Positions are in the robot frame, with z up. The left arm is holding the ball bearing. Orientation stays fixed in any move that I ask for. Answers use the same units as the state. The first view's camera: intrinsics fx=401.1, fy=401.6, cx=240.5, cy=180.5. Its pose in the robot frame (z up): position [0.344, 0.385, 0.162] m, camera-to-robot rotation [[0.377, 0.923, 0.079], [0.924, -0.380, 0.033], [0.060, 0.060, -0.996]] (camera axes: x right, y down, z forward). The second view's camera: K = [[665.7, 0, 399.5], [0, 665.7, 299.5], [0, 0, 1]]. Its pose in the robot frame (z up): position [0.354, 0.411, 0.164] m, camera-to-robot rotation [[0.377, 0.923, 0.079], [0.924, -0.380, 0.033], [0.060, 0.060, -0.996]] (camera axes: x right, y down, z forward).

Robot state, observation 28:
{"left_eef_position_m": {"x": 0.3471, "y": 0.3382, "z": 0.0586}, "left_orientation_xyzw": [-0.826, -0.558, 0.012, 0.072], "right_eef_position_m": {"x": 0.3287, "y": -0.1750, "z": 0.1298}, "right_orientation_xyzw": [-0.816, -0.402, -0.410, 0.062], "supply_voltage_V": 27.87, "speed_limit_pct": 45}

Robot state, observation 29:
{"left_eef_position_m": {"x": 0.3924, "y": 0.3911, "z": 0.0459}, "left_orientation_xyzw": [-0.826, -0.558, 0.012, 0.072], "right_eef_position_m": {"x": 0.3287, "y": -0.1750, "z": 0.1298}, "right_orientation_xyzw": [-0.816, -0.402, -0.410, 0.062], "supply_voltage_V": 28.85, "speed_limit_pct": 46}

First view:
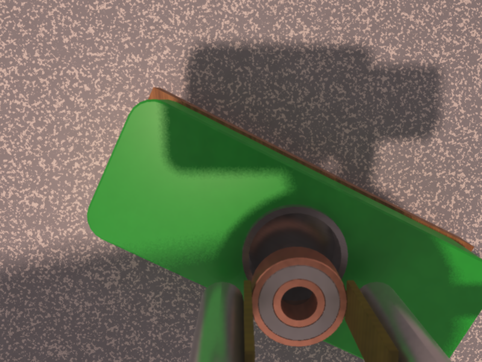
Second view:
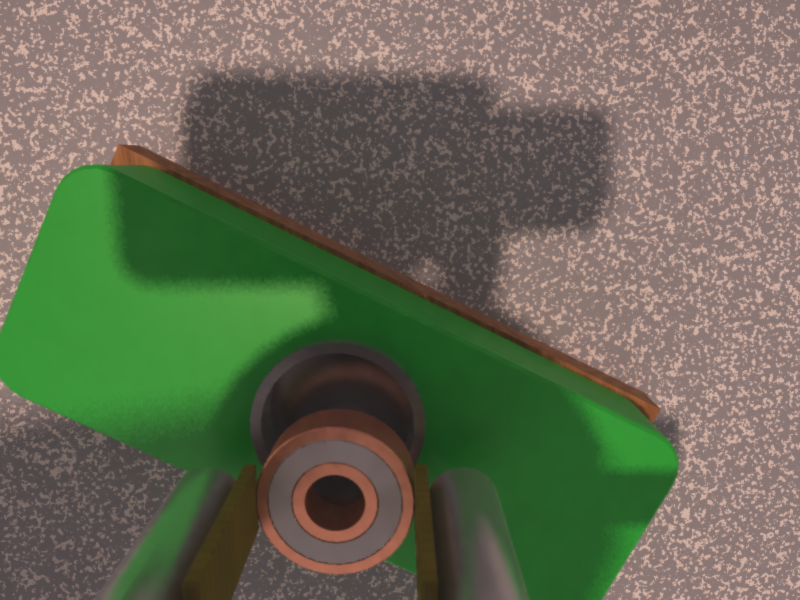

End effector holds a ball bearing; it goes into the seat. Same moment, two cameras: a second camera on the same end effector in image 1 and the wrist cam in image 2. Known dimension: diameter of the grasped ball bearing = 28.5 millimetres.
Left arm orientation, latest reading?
[-0.826, -0.558, 0.012, 0.072]
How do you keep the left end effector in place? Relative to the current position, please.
{"x": 0.0000, "y": 0.0000, "z": 0.0000}
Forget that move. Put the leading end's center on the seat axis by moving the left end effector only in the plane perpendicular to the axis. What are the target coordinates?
{"x": 0.3827, "y": 0.3945, "z": 0.0473}
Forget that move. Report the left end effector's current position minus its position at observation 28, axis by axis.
{"x": 0.0453, "y": 0.0529, "z": -0.0127}
